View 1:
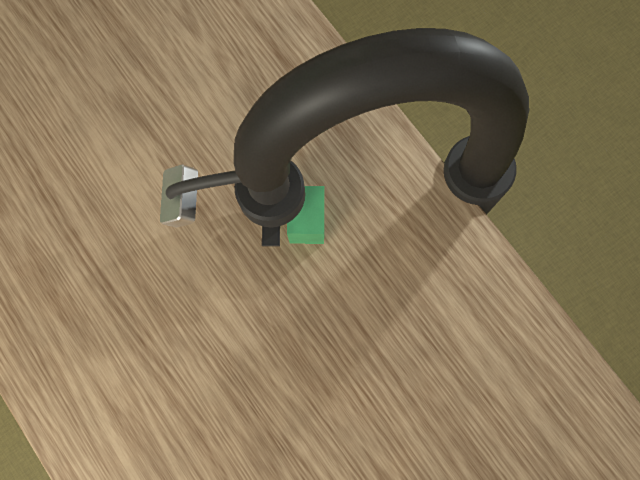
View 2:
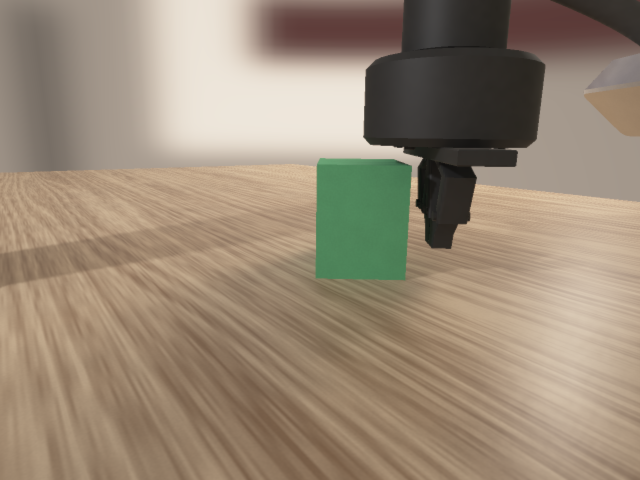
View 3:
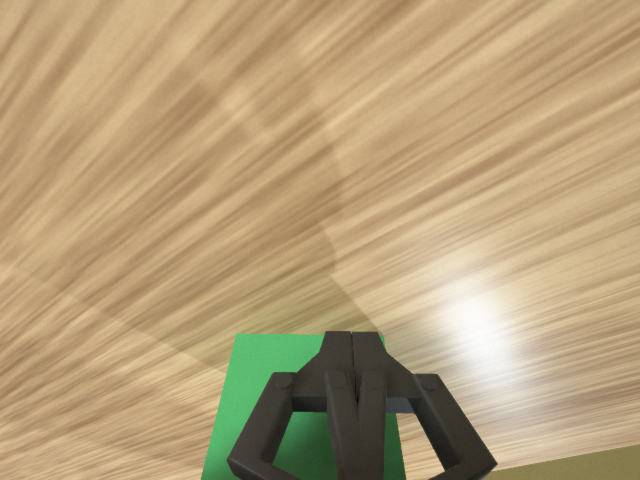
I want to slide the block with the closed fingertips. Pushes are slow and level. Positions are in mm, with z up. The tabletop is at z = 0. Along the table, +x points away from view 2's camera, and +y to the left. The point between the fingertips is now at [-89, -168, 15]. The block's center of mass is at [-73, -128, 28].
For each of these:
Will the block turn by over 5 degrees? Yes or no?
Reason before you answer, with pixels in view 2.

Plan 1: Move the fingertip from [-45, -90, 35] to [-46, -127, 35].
Center of mass: [358, 213]
Path: [291, 192] to [353, 192]
Looking along the push, its line passes 27 mm left of the center of mass.
Pushing on the left turns it clockwise.
Answer: Yes
